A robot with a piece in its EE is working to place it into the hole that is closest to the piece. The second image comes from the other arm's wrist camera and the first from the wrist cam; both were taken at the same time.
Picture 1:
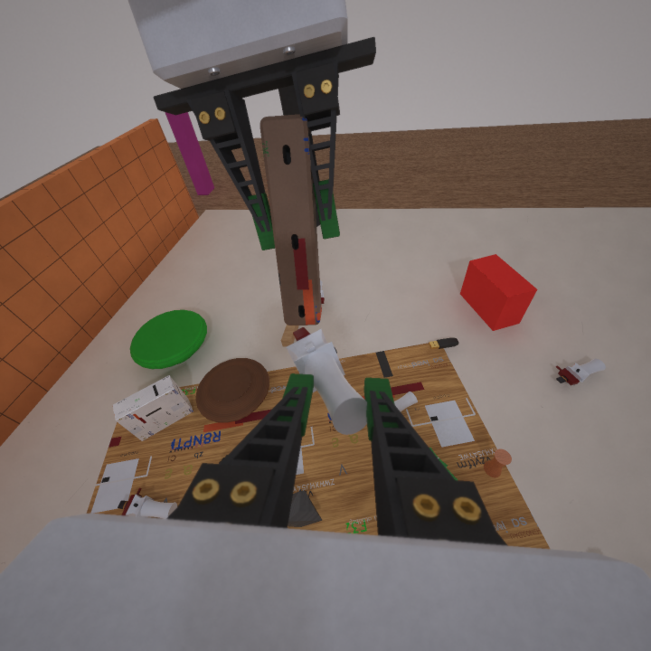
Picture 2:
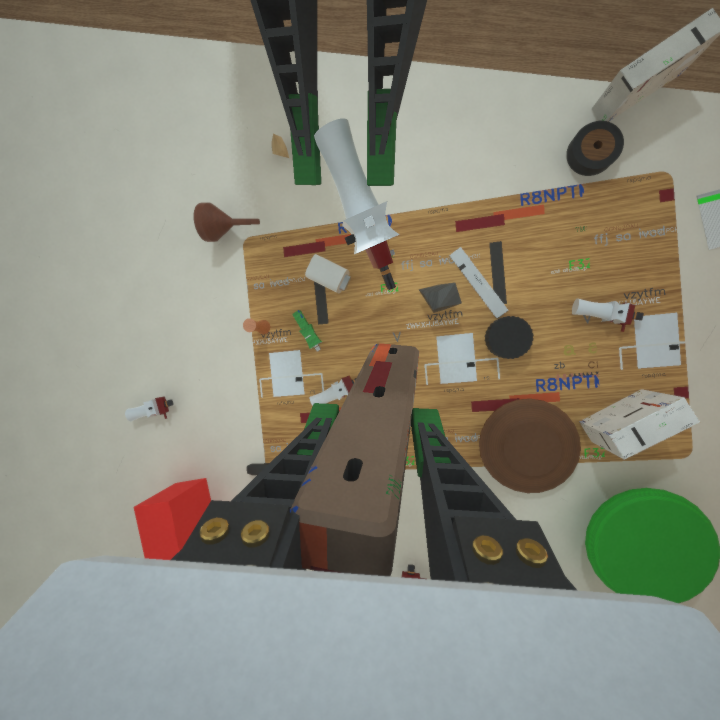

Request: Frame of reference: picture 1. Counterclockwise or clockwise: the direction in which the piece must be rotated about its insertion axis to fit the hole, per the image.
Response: clockwise

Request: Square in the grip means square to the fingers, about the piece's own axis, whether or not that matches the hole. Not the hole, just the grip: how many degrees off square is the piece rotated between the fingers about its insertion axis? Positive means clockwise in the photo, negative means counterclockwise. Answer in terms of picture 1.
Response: -21°

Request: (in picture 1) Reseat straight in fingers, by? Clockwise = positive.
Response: +21°

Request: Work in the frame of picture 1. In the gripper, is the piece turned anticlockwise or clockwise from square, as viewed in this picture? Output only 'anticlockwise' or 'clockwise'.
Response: anticlockwise

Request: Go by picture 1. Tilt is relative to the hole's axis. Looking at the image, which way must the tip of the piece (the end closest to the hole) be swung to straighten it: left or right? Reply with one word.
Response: right

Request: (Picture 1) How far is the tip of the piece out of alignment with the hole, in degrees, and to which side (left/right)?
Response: 23 degrees, left

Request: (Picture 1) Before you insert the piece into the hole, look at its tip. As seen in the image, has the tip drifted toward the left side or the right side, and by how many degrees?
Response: The left side, 23 degrees

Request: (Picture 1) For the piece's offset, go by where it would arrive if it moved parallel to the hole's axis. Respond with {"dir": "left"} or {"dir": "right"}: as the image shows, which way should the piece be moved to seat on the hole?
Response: {"dir": "left"}

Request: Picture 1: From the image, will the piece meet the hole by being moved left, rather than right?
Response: Yes

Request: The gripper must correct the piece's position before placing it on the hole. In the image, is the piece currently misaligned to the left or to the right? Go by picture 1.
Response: To the right

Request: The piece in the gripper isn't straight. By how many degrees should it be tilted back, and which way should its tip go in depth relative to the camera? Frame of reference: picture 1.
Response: 9°, tip toward the camera
